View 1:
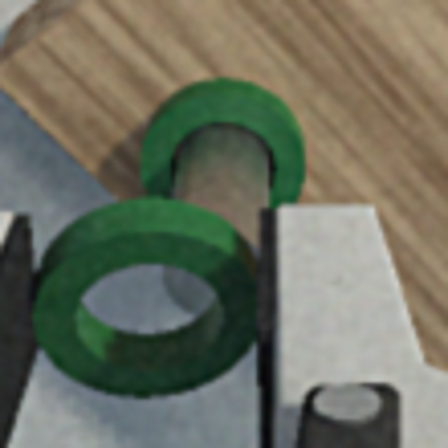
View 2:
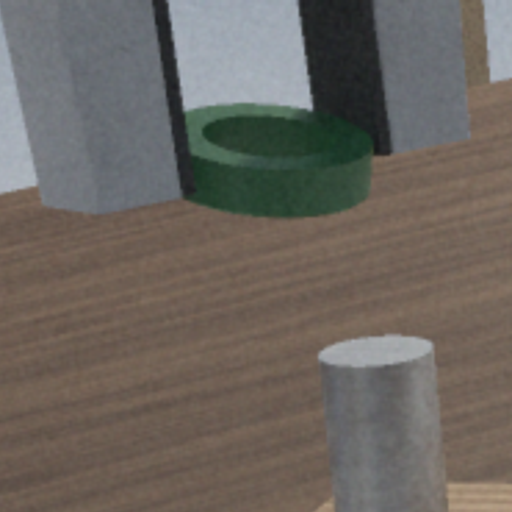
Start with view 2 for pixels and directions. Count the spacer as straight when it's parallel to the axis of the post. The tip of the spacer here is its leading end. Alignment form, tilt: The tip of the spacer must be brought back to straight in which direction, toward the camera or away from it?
The tip must be brought back 6° toward the camera.
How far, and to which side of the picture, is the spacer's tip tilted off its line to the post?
9° to the left
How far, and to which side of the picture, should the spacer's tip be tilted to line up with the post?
9° to the right
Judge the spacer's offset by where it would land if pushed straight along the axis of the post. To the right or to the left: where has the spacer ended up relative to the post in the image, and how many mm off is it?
To the left, 9.7 mm
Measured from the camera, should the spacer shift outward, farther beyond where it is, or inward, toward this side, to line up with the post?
Inward
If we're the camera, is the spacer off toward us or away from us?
away from us
